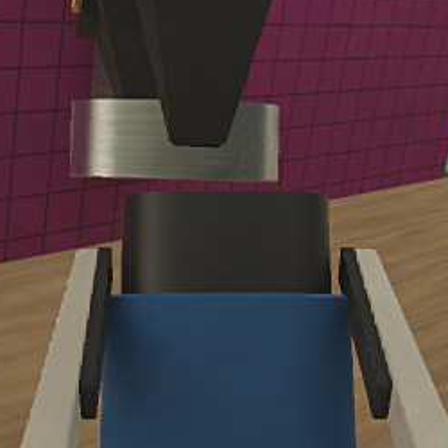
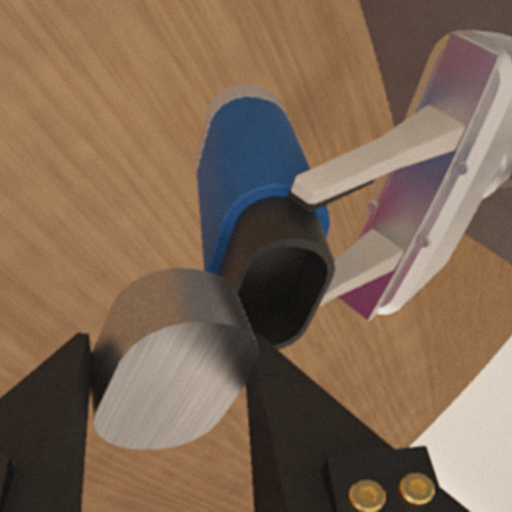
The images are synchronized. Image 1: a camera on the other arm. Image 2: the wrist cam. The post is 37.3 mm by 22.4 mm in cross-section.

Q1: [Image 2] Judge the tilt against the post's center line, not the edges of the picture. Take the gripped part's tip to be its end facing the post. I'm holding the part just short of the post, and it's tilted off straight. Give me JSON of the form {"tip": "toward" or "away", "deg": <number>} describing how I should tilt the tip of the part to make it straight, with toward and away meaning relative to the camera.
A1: {"tip": "away", "deg": 2}
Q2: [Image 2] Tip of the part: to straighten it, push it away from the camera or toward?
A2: Away
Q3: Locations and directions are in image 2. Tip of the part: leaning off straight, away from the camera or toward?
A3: Toward
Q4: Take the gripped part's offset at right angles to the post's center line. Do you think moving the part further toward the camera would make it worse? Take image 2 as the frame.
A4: No
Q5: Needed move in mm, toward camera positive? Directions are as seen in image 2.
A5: 1 mm
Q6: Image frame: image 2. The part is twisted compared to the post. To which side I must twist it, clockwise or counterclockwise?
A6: Counterclockwise
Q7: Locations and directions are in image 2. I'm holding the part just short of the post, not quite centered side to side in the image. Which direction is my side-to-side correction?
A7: Rightward.
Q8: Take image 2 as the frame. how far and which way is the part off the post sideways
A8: 28 mm left
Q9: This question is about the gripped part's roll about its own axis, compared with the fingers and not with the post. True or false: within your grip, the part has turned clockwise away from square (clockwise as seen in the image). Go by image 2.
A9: True
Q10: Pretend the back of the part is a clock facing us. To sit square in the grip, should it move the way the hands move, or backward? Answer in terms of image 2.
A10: It should move backward, 21°.
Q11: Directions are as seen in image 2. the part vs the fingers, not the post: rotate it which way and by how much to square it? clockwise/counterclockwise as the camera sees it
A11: counterclockwise, 21°
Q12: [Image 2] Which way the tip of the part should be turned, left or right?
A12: It should be turned to the right.
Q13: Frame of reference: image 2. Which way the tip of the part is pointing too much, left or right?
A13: It points too much to the left.
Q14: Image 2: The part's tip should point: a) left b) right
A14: b
